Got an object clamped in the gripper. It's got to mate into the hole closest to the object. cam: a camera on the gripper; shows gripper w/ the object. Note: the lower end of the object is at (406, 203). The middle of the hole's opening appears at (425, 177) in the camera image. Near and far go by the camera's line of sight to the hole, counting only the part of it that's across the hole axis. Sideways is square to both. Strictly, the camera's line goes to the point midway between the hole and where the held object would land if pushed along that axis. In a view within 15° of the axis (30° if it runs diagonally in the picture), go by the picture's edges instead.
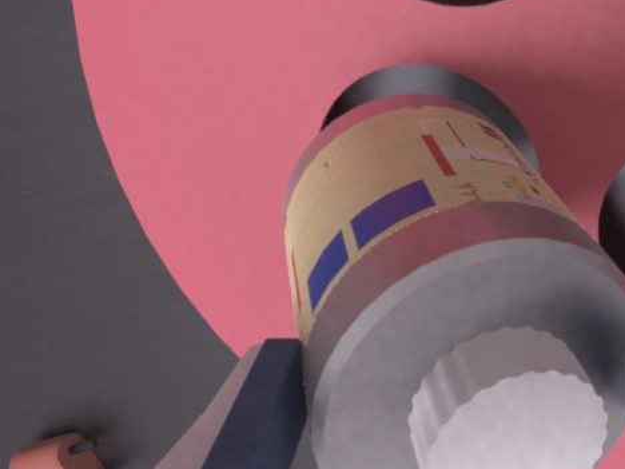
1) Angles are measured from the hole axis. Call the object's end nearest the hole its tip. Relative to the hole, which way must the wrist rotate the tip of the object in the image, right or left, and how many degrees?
Right, 26 degrees

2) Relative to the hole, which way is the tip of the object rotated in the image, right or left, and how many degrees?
Left, 26 degrees

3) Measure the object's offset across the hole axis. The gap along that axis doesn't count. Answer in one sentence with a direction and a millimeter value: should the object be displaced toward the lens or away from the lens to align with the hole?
It should be displaced 4.7 mm away from the lens.

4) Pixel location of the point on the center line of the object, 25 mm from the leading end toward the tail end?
(427, 249)

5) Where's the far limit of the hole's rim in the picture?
(365, 252)

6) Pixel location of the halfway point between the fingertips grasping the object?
(467, 375)

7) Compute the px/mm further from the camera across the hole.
2.9

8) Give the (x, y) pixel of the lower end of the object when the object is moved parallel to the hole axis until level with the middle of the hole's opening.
(434, 167)

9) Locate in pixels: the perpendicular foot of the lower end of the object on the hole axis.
(396, 213)

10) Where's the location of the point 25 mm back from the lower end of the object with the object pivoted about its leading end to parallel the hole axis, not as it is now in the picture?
(370, 249)
